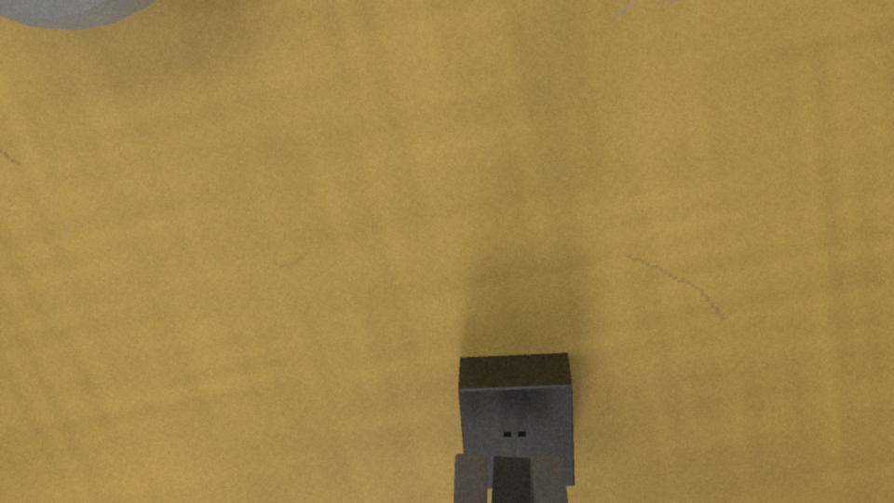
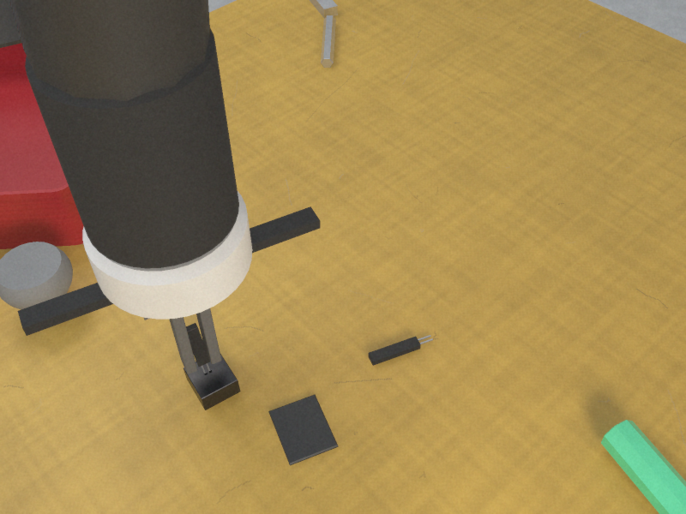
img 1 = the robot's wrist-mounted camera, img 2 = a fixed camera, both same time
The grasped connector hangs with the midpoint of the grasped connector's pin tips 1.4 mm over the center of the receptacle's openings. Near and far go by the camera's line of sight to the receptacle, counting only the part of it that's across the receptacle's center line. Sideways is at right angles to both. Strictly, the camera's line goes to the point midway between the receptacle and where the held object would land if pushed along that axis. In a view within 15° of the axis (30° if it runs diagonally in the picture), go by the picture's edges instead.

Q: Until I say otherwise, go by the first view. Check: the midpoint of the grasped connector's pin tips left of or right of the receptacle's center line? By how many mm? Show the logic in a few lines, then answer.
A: Leading end at (512, 439), receptacle at (514, 434)
Gap along the axis ≈ 1.4 mm
Pushed straight in, it lands at (512, 434)
Its miss has a component of 2.7 px left
Scale that way ≈ 5.64 px/mm
Offset = 2.7 / 5.64 = 0.5 mm
So: 0.5 mm left
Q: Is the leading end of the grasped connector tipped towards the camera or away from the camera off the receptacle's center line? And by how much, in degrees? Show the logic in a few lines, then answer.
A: If it were straight, the grasped connector would be seen about 36° from end-on
It's seen about 33° from end-on
Its back end leans 36 - 33 = 3° towards the camera, so its leading end points away from the camera
So: 3 degrees away
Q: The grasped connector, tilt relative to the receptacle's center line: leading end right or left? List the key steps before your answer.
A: Leading end at (512, 439)
10 mm back along its center line: (511, 472)
If it were straight, that would be at (513, 475)
The difference has a component of 1.9 px left
At about 6.01 px/mm, that's 1.9 / 6.01 = 0.3 mm
Its back end leans asin(0.3 / 10) = 2° that way, so its leading end points right
So: right
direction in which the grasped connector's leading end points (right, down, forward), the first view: [0.08, -0.37, 0.93]
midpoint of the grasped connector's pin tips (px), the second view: (206, 371)
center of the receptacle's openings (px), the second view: (208, 372)
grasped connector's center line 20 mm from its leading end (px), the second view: (197, 347)
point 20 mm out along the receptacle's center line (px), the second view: (201, 349)
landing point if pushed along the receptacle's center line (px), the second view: (207, 373)
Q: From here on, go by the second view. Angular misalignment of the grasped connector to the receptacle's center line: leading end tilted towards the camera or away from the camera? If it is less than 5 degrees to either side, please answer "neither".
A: neither
